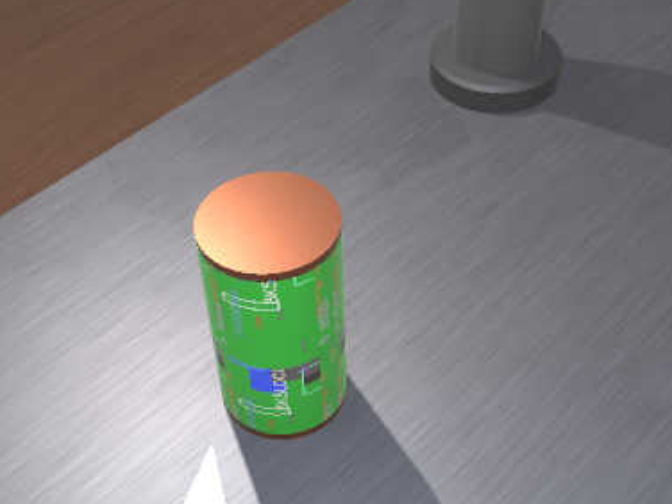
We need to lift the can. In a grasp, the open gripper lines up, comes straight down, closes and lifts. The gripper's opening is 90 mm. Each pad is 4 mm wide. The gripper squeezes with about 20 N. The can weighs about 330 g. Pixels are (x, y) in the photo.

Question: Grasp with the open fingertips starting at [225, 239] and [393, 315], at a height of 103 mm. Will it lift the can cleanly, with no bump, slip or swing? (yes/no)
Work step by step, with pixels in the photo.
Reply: Way in: a finger hits the can at [218, 211].
Answer: no
